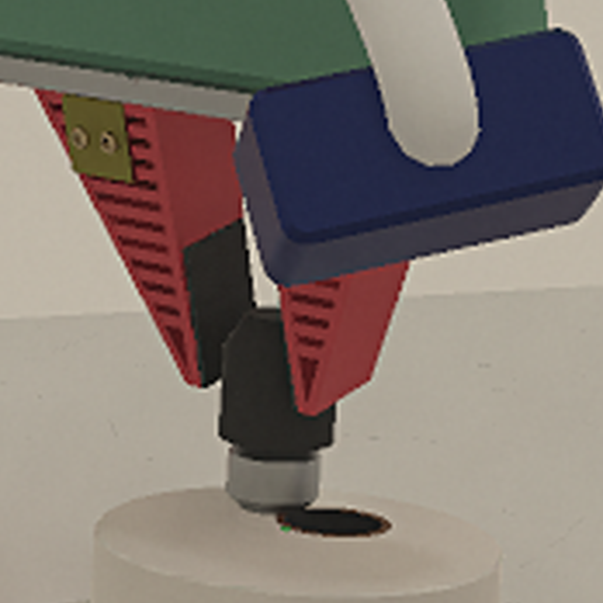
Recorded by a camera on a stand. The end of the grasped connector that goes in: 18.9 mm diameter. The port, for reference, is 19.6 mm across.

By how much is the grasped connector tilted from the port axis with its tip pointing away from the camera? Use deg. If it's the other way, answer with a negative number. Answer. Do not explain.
1

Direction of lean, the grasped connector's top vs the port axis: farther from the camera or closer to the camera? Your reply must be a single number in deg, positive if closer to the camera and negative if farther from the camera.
1

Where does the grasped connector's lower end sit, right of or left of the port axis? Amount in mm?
left, 12.6 mm

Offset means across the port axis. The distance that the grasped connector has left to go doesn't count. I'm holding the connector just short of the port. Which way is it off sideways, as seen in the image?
Left.

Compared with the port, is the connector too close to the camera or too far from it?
Too far
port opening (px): (333, 522)
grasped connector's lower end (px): (271, 506)
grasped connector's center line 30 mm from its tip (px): (281, 359)
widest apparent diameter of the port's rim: 98 px
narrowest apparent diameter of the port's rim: 25 px
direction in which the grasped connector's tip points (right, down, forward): [-0.07, 1.00, 0.04]

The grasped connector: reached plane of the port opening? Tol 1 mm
yes
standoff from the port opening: 0.2 mm
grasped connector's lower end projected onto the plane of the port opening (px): (271, 507)
